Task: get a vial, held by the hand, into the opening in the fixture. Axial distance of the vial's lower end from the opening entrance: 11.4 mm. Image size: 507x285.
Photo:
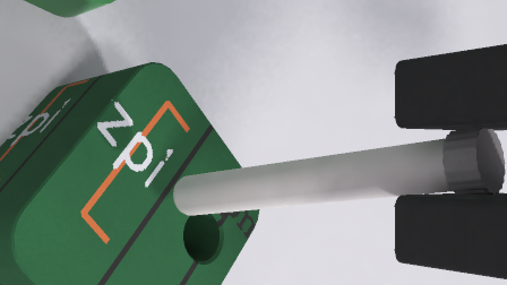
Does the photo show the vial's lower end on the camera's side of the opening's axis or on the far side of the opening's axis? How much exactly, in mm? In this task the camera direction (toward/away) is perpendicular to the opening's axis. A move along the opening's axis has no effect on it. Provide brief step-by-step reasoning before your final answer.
Tip at (186, 196), opening at (204, 235)
Gap along the axis ≈ 11.4 mm
Pushed straight in, it lands at (149, 198)
Its miss has a component of 53.0 px towards the camera
Scale that way ≈ 3.3 px/mm
Offset = 53.0 / 3.3 = 16.1 mm
Answer: Camera's side, 16.1 mm
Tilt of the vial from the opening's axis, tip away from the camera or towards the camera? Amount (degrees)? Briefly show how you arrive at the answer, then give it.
Tip at (186, 196)
50 mm back along its center line: (410, 169)
If it were straight, that would be at (405, 183)
The difference has a component of 6.1 px away from the camera
At about 3.32 px/mm, that's 6.1 / 3.32 = 1.8 mm
Its tail end leans asin(1.8 / 50) = 2° that way, so its tip points towards the camera
Answer: Towards, 2°
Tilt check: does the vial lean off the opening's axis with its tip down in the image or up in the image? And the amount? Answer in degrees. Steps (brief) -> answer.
Tip at (186, 196)
50 mm back along its center line: (410, 169)
If it were straight, that would be at (405, 183)
The difference has a component of 13.8 px up in the image
At about 6.34 px/mm, that's 13.8 / 6.34 = 2.2 mm
Its tail end leans asin(2.2 / 50) = 3° that way, so its tip points down in the image
Answer: Down, 3°
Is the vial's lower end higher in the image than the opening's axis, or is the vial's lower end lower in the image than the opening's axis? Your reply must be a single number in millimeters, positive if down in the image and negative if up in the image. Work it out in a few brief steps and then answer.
Tip at (186, 196), opening at (204, 235)
Gap along the axis ≈ 11.4 mm
Pushed straight in, it lands at (149, 198)
Its miss has a component of 39.1 px up in the image
Scale that way ≈ 4.5 px/mm
Offset = 39.1 / 4.5 = 8.7 mm
Answer: -8.7
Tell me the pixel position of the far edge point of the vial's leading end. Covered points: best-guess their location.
(198, 196)
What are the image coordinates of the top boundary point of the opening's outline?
(203, 210)
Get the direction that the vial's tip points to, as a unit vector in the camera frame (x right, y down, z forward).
[-0.71, 0.12, 0.69]
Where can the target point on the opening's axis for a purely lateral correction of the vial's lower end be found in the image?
(240, 235)
